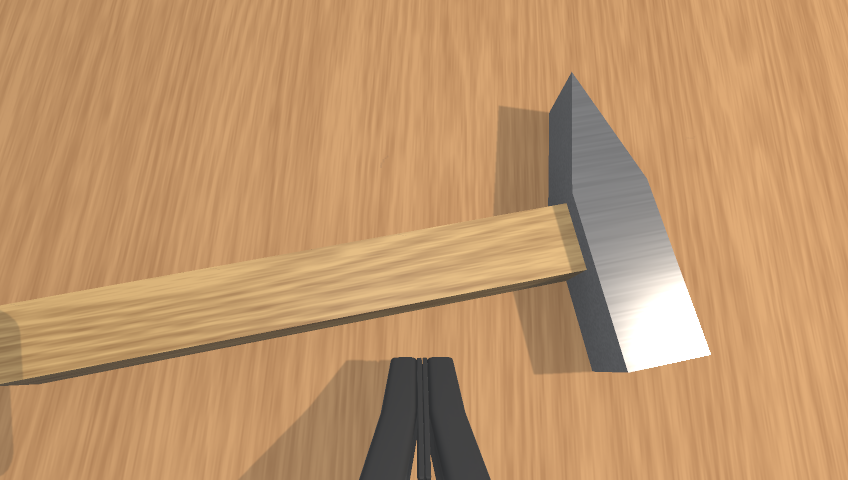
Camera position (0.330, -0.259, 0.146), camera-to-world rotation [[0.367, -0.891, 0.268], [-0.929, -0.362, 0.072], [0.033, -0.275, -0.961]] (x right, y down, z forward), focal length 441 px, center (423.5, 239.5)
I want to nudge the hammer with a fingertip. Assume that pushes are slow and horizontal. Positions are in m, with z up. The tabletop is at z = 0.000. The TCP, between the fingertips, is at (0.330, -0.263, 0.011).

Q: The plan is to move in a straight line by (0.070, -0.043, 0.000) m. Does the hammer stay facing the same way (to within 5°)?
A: Yes

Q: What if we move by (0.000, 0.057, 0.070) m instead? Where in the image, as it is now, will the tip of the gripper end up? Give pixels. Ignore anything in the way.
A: (76, 235)

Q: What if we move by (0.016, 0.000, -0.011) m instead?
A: (438, 326)
